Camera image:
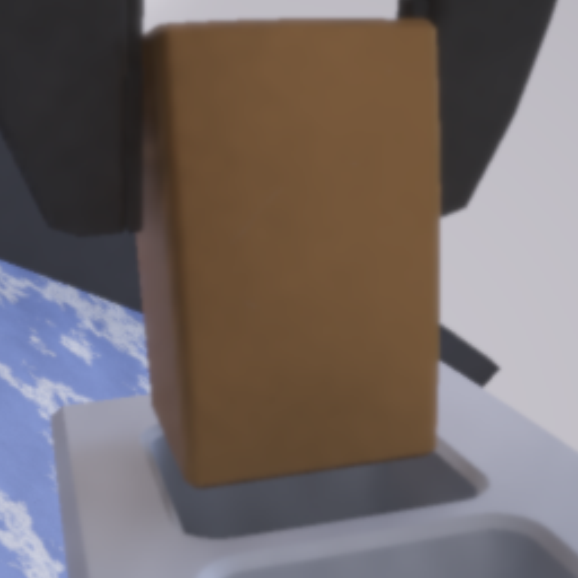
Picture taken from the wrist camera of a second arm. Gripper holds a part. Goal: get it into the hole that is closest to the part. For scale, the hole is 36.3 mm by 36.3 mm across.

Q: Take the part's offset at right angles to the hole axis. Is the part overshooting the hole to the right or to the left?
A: left
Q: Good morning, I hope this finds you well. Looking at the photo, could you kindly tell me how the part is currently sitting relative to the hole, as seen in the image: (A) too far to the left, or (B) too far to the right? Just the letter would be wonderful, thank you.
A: A
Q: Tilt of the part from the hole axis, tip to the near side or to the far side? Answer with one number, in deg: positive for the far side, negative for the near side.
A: 0.2
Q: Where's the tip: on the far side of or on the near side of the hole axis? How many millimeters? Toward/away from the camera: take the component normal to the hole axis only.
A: Far side, 0.6 mm
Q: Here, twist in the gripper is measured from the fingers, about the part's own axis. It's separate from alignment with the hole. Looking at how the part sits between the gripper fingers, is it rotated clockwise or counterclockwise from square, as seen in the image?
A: Clockwise
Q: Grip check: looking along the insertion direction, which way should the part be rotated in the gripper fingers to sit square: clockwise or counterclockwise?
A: Counterclockwise
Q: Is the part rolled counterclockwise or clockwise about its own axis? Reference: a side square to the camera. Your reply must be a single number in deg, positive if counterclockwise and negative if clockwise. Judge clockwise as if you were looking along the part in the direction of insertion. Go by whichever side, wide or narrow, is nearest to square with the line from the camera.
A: 15.0
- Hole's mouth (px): [302, 455]
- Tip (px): [283, 429]
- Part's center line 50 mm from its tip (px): [264, 30]
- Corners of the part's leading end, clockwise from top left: [157, 408], [350, 384], [432, 455], [194, 490]
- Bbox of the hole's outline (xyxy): [144, 396, 492, 539]
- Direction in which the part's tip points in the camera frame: [0.06, 0.91, 0.41]
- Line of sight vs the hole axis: 67.3°
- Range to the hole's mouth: 11.6 cm
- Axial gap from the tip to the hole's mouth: 3.4 mm
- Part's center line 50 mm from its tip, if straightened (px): [264, 30]
